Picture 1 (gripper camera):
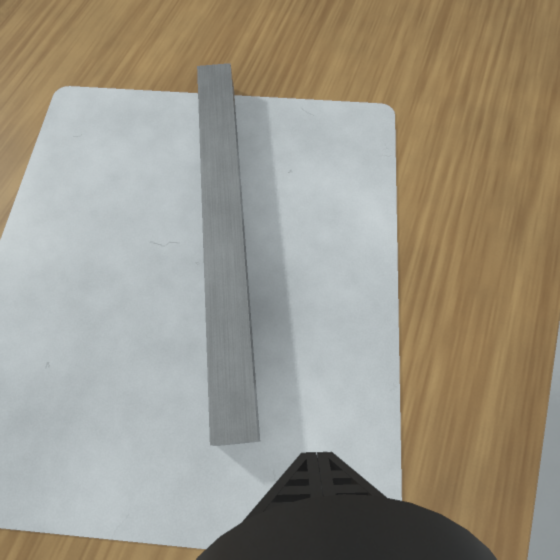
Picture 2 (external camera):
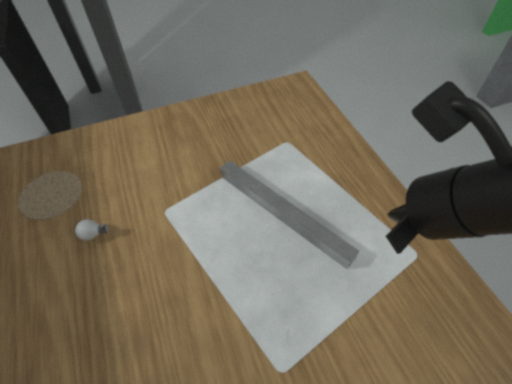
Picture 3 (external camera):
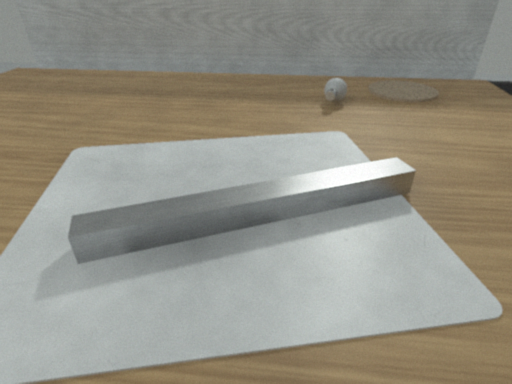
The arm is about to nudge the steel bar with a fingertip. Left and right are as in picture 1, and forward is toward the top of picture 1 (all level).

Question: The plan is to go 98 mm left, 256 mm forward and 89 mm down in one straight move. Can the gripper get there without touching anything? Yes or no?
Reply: Yes
